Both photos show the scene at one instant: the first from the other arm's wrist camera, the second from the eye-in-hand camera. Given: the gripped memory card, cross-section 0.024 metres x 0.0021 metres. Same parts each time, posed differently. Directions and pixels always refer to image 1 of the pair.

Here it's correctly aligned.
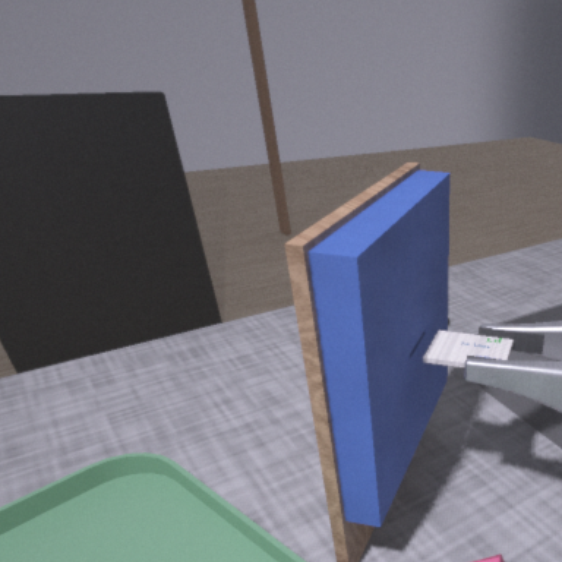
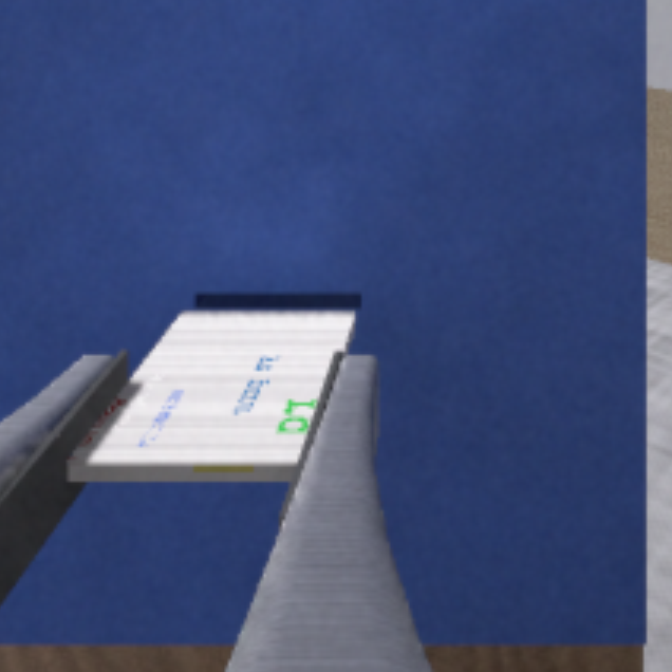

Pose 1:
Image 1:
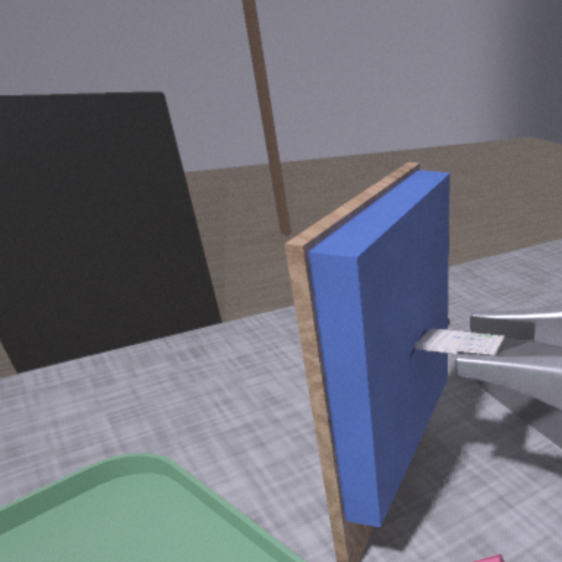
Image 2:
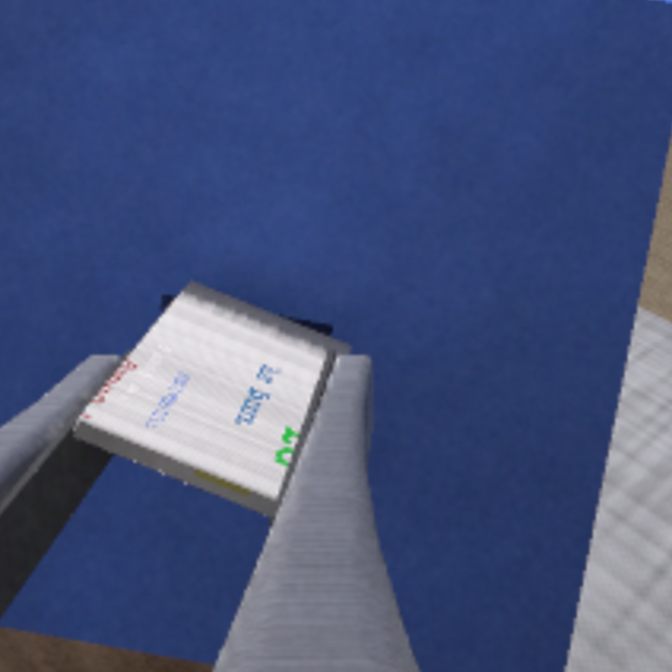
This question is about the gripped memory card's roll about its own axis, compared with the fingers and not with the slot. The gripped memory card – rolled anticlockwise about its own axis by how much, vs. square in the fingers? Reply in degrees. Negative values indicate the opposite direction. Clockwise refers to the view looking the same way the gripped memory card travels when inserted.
-22
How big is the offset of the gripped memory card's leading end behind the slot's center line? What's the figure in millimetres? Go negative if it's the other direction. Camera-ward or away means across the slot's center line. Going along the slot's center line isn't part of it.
+2.4
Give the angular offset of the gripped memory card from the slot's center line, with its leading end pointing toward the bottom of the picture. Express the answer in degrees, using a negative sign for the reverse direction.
+1
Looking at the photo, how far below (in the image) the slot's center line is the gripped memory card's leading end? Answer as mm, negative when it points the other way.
-2.5
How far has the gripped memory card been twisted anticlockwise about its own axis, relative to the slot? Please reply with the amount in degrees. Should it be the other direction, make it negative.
-11
